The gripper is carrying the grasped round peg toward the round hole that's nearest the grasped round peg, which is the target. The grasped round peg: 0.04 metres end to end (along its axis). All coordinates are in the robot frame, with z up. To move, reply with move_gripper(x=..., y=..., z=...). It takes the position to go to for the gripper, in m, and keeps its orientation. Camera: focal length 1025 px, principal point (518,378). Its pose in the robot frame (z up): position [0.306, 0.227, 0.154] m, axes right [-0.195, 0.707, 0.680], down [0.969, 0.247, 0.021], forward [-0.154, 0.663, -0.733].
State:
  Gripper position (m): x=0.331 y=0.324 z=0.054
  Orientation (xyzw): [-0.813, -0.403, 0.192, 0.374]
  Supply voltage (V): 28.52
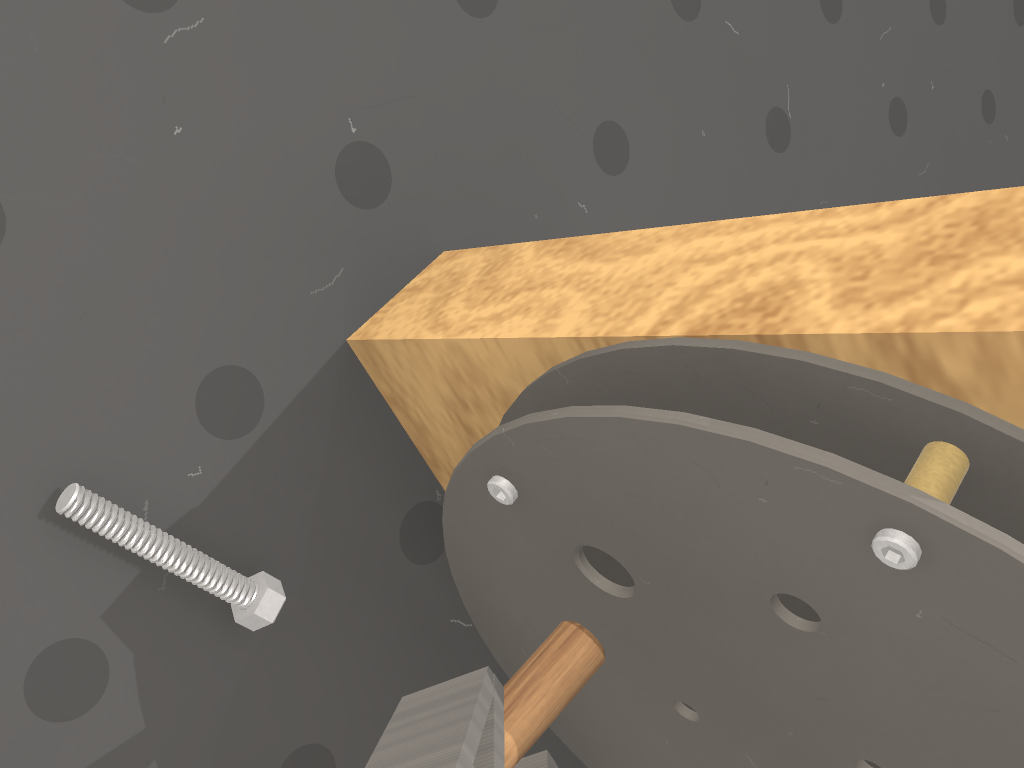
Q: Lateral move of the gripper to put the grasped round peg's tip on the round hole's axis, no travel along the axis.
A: move_gripper(x=0.331, y=0.324, z=0.049)
